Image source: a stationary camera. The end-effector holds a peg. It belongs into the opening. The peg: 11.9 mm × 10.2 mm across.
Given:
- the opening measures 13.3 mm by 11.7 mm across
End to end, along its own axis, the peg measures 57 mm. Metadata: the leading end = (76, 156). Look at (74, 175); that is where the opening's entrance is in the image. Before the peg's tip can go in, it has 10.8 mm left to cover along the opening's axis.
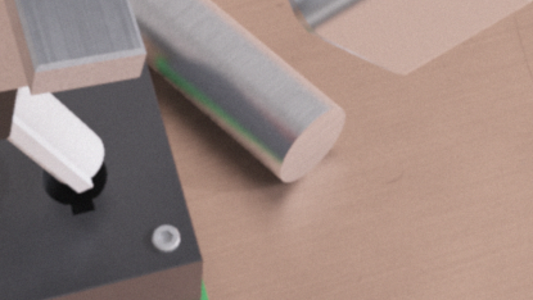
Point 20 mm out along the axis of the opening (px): (68, 130)
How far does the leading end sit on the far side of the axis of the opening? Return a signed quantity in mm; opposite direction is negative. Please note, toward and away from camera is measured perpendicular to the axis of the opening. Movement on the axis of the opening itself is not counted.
-1.0
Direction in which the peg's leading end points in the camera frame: [0.25, 0.38, 0.89]
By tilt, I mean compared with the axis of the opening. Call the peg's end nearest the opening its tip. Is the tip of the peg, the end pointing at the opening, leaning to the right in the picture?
Yes
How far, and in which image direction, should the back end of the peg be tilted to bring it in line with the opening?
21° to the right
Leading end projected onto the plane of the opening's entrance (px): (79, 180)
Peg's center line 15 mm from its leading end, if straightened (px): (71, 120)
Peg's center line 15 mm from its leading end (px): (40, 125)
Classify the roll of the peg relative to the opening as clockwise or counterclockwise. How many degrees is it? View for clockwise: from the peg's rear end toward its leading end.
Counterclockwise, 1°
